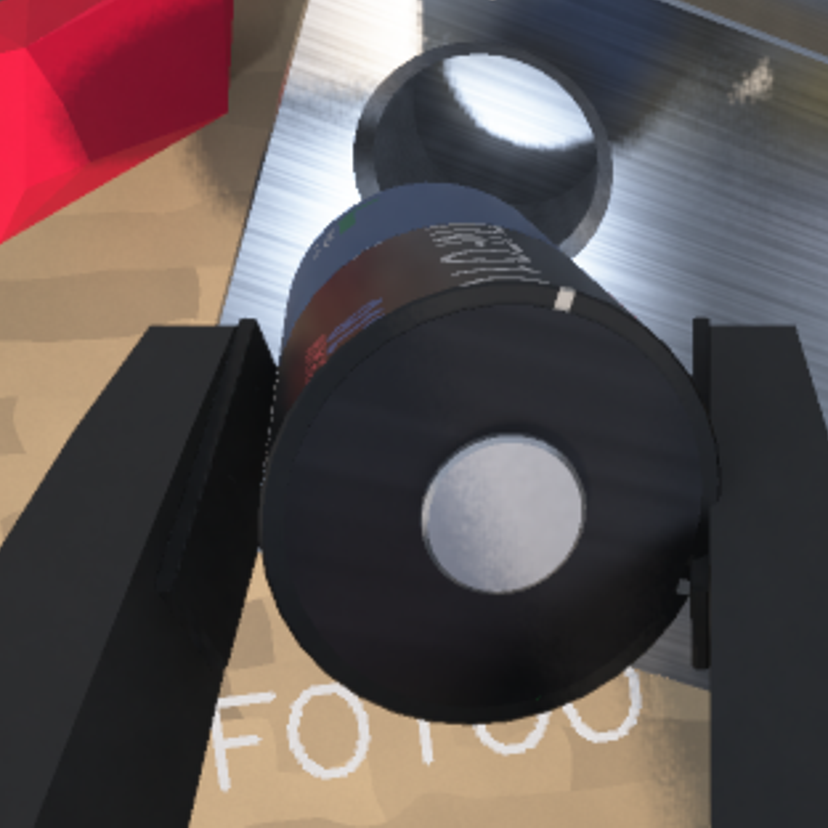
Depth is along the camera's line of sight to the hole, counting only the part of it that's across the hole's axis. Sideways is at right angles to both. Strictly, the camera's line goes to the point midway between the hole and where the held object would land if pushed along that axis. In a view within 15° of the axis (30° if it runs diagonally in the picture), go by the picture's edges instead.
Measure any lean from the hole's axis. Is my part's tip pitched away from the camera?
Yes.
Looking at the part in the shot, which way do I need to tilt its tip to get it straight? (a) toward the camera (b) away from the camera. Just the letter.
a
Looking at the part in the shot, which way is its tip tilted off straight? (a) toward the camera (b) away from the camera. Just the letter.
b
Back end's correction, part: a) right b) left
b
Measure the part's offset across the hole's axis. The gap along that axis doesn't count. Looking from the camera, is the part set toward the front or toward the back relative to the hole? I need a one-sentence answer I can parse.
It is set toward the back.
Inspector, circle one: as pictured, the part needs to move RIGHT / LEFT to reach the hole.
Left
